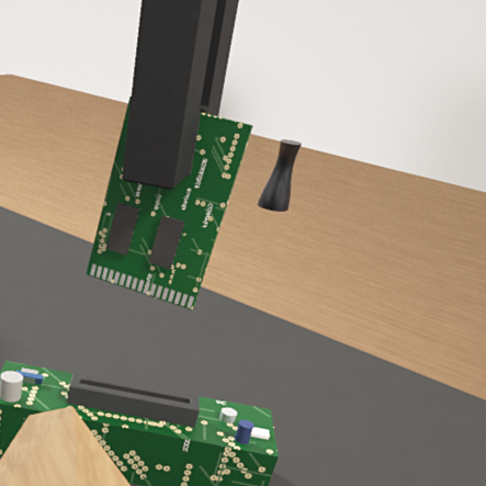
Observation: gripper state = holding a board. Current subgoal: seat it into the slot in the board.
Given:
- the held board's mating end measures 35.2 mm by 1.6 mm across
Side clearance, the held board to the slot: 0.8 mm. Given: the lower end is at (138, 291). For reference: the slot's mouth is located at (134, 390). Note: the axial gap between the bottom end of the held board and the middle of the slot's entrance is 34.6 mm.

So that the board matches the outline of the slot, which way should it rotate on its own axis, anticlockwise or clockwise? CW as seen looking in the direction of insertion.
anticlockwise

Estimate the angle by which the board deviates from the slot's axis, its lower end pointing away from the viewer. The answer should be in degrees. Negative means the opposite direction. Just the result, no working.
-5

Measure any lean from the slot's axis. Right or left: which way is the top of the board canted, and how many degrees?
Right, 5 degrees

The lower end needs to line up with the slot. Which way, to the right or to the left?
right

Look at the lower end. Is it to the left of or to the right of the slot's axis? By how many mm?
left, 5.1 mm

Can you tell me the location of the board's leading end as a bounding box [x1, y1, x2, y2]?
[85, 273, 193, 310]

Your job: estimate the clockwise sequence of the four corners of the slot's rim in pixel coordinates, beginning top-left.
(80, 378), (190, 398), (190, 403), (79, 382)

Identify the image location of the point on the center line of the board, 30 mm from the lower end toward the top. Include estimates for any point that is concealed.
(166, 193)

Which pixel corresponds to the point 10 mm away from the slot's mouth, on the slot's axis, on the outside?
(140, 364)

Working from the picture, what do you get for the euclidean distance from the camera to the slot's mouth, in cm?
24.7 cm

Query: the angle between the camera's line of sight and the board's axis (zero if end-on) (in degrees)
73°

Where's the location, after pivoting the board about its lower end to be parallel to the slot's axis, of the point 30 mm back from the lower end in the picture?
(157, 194)

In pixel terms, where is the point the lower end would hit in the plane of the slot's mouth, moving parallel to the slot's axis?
(119, 387)
